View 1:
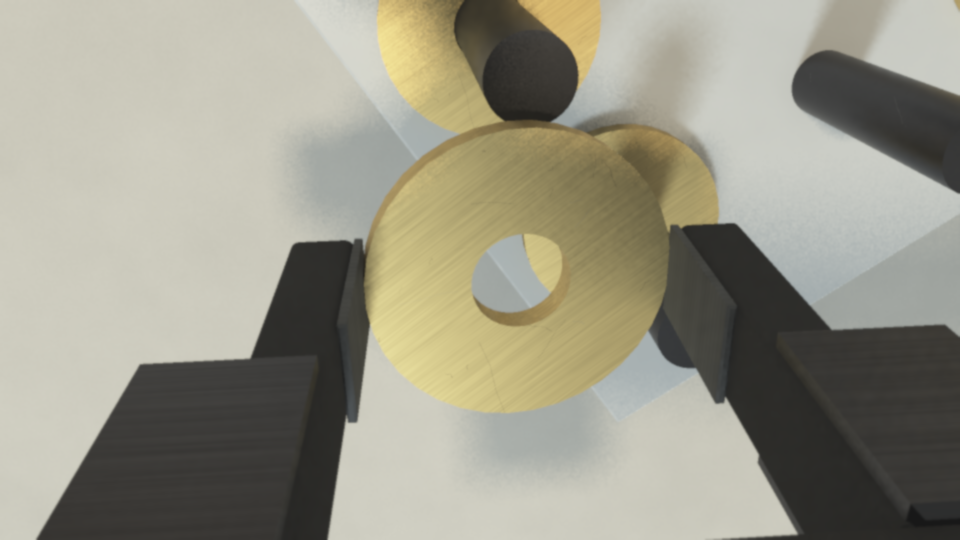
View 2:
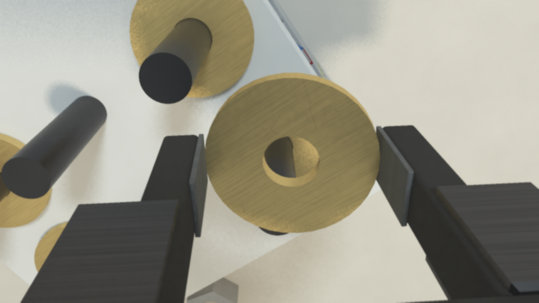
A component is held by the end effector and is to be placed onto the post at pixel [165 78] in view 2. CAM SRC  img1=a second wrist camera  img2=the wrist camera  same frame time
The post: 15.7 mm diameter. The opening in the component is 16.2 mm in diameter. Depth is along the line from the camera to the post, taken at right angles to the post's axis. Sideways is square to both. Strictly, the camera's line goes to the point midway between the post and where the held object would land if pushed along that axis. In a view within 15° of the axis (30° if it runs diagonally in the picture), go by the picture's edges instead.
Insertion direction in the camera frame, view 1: [-0.10, -0.43, 0.90]
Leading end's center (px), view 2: (291, 154)
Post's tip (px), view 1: (697, 333)

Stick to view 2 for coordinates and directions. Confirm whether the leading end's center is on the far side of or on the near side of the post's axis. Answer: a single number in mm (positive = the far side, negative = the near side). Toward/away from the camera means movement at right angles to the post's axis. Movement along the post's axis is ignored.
11.5

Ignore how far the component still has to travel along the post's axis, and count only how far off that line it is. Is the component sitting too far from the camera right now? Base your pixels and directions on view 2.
Yes
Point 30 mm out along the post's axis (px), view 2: (140, 116)
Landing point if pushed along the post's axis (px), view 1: (506, 245)

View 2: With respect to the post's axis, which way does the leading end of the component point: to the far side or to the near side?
Near side
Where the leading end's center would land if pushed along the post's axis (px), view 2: (289, 140)
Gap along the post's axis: 9.7 mm
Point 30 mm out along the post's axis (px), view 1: (764, 427)

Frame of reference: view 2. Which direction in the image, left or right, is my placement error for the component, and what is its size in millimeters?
Right, 40.4 mm

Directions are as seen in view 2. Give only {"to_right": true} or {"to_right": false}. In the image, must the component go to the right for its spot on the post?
{"to_right": false}

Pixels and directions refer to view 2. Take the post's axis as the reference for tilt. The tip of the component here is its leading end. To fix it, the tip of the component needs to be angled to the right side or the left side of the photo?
It needs to be angled to the left side.

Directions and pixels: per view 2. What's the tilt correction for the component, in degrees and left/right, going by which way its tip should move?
4° left
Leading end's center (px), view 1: (514, 268)
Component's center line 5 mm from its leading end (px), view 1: (521, 281)

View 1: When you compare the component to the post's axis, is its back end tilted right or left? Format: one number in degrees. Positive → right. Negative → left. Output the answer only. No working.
4

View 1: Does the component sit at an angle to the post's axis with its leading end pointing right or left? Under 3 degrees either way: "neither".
Left
